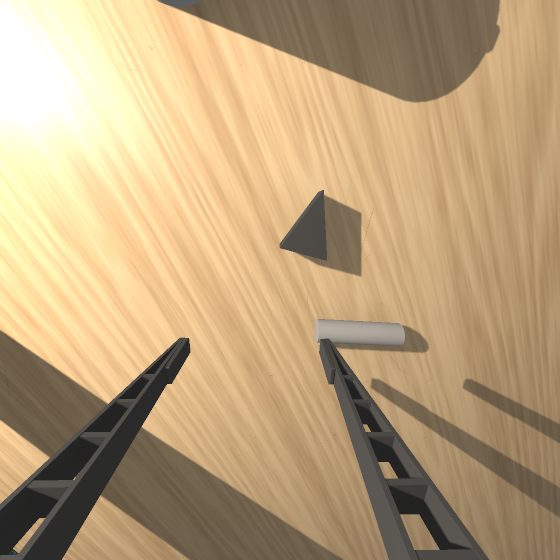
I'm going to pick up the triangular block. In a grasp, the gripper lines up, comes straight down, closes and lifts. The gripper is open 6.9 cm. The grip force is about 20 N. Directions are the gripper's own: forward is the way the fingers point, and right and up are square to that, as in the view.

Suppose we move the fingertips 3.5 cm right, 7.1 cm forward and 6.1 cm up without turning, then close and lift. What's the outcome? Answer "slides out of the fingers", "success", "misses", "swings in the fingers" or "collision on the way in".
success

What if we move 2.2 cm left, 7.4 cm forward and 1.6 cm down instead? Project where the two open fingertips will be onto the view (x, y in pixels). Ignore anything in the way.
(196, 312) and (276, 312)

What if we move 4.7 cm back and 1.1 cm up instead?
(135, 396) and (347, 397)

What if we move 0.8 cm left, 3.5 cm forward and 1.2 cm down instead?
(198, 330) and (298, 331)
